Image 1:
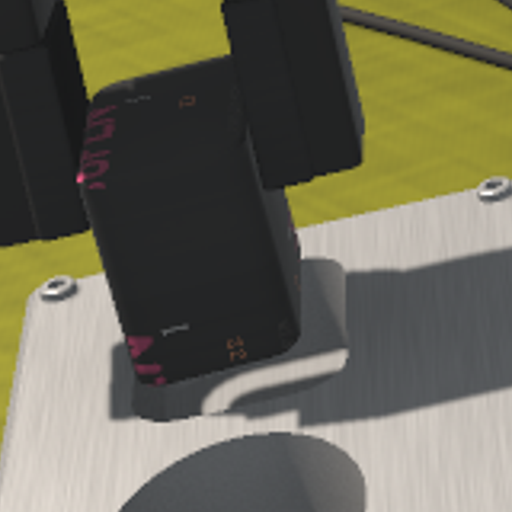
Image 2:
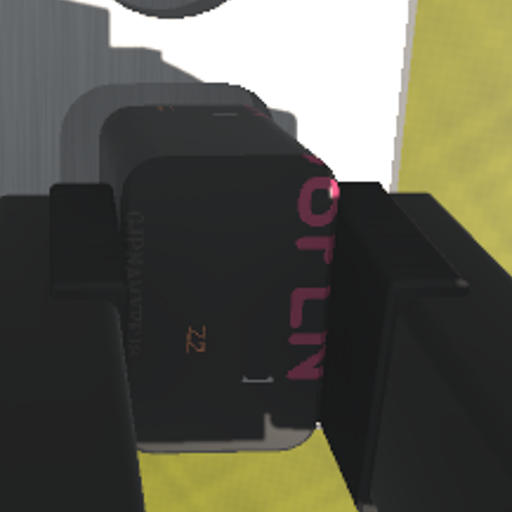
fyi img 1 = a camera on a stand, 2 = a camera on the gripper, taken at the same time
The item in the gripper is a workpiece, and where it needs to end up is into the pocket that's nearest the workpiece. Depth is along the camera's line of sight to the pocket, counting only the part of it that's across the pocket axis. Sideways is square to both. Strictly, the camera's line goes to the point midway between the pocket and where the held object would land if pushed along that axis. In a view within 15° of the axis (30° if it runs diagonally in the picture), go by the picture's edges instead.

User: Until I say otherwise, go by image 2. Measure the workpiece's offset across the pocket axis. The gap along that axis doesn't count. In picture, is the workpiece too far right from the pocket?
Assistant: Yes
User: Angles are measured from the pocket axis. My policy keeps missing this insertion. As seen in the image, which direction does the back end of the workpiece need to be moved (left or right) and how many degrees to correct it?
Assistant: Left, 2 degrees
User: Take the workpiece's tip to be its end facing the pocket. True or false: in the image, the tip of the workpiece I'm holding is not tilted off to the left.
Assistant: False
